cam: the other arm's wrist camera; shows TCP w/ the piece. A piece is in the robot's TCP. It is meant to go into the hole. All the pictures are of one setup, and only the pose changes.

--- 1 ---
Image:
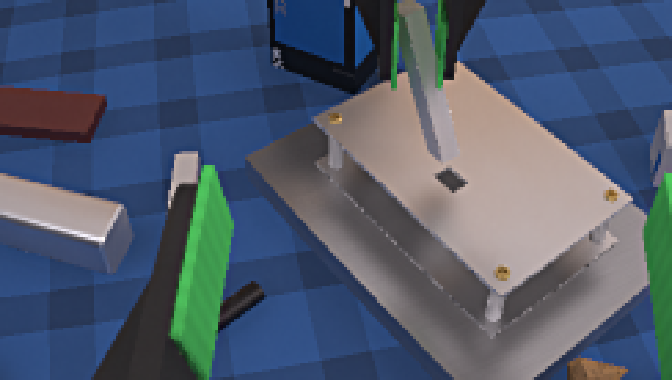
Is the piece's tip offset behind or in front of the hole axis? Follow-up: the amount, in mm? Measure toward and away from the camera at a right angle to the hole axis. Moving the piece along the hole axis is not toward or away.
1.1 mm in front
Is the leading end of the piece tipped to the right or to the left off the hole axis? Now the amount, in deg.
16.7° right
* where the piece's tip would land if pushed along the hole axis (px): (440, 180)

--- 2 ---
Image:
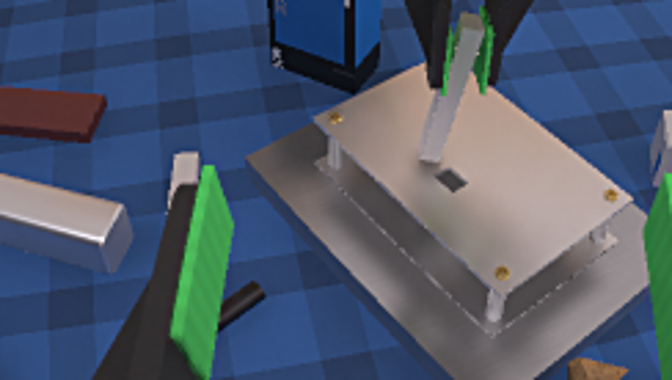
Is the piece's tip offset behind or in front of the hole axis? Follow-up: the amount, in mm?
9.0 mm behind
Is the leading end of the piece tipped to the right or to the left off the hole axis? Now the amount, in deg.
10.5° left
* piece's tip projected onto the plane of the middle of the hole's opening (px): (428, 157)

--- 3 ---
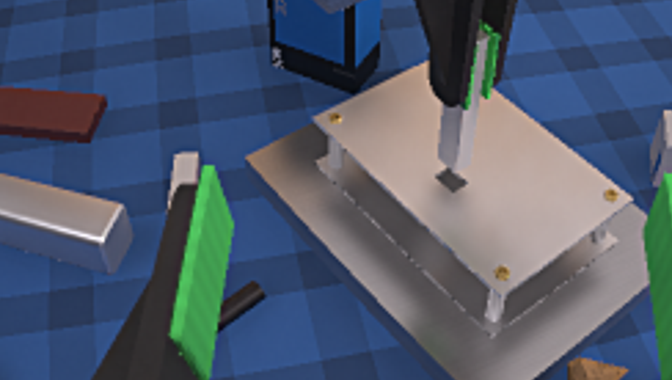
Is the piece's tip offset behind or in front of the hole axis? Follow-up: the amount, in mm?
1.9 mm behind
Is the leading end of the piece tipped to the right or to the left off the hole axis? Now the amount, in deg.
0.0°
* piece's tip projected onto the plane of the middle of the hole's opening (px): (451, 175)

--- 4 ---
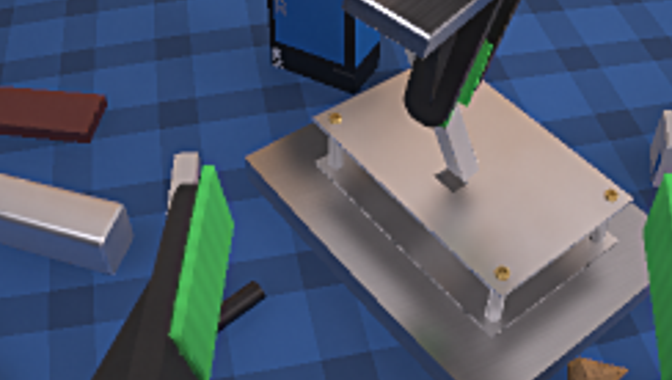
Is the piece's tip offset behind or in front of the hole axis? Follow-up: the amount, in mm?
0.5 mm in front
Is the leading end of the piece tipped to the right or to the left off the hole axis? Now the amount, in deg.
18.7° right
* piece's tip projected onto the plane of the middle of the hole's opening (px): (461, 182)

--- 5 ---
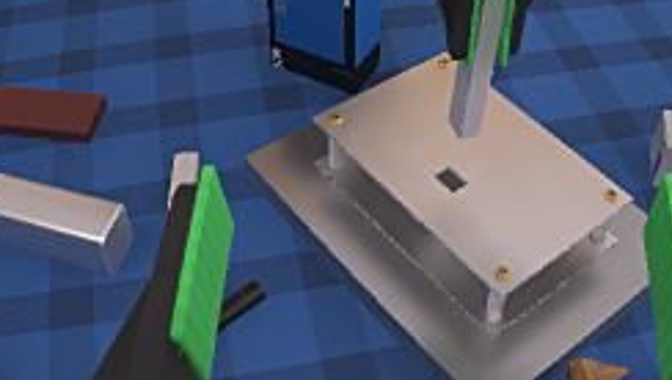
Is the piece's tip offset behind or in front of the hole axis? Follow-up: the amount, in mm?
1.5 mm in front
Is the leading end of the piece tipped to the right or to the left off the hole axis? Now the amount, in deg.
2.4° left
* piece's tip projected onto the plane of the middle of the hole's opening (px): (456, 183)
